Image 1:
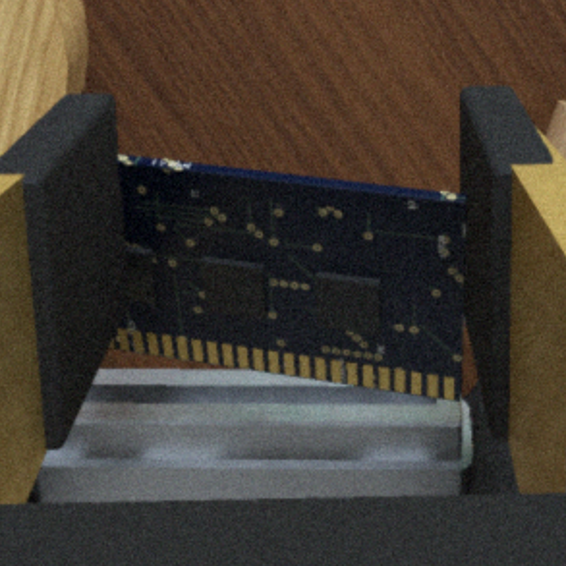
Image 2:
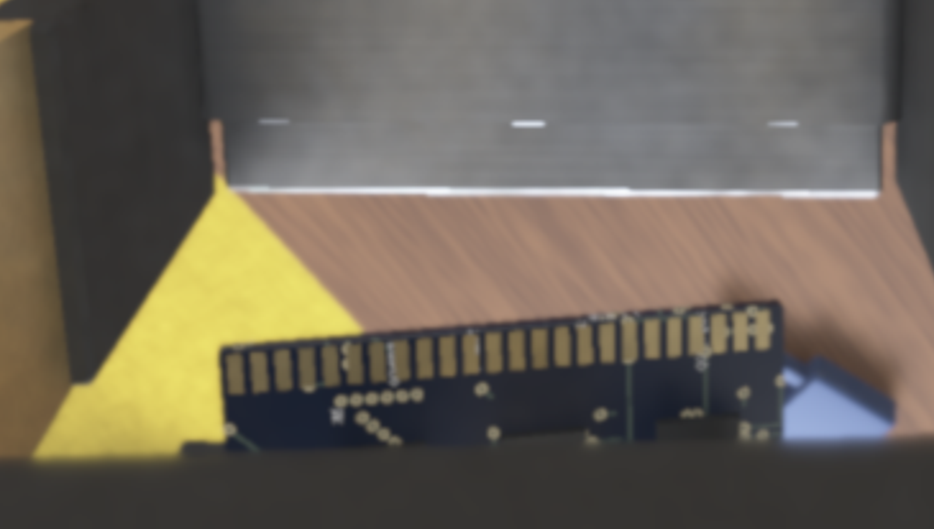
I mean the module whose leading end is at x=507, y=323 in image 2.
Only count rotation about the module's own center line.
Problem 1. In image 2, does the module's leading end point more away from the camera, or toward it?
toward
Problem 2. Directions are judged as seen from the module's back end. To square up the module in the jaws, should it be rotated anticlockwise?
yes
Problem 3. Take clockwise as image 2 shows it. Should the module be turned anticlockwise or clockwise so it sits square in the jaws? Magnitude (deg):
clockwise, 13.6 degrees
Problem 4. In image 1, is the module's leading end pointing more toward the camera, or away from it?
away
